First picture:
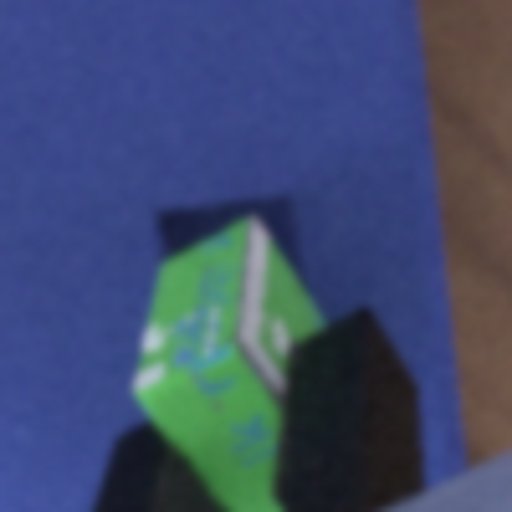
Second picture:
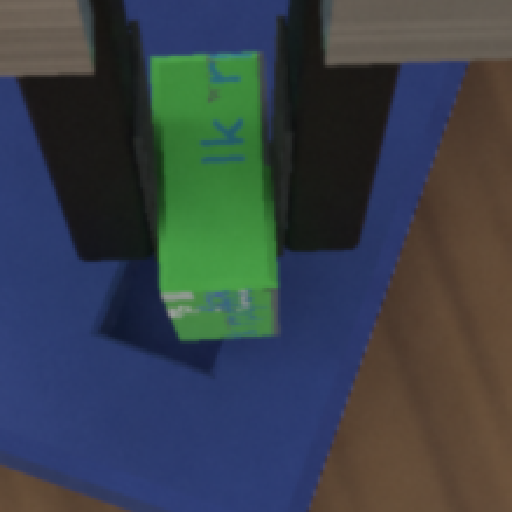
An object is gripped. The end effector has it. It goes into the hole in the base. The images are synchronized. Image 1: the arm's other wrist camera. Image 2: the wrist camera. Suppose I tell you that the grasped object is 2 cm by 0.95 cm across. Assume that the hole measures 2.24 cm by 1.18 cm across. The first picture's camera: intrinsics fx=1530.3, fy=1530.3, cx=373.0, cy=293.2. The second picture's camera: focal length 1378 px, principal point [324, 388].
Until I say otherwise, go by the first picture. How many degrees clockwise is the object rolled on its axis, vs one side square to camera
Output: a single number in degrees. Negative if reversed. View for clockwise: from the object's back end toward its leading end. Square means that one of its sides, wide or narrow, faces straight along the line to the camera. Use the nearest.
-35.4

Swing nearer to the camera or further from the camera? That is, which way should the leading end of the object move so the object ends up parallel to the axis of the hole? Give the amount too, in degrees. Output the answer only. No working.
further, 7.6°

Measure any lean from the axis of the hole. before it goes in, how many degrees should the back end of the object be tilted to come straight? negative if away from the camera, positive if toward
+7.6°

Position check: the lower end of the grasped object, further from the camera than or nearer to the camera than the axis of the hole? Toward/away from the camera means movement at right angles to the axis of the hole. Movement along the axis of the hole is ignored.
nearer

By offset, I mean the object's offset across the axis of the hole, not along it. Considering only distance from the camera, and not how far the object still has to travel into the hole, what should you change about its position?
Move it farther from the camera

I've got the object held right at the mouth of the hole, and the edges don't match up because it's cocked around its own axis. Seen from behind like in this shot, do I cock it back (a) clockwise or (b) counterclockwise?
a

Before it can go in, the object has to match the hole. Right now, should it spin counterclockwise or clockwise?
clockwise

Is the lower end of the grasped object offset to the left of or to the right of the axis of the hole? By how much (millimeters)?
right, 2 mm

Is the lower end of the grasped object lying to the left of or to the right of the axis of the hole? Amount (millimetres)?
right, 2 mm

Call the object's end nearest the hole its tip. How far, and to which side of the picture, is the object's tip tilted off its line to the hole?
3.2° to the left

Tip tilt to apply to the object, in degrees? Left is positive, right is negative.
-3.2°
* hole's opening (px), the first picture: [241, 322]
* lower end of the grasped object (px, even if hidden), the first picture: [268, 323]
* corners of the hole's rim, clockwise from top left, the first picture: [158, 214], [288, 199], [320, 425], [196, 438]
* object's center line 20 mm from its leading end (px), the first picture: [258, 446]
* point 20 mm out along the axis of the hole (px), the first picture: [220, 411]
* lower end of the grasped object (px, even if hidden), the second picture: [224, 238]
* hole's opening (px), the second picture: [194, 250]
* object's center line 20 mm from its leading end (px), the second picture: [214, 178]
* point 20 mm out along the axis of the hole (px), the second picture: [189, 164]
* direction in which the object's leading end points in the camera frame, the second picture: [-0.03, 0.14, 0.99]
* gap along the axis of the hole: 4 mm
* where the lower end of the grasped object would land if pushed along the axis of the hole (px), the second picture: [224, 252]
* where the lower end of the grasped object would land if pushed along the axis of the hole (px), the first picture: [270, 309]
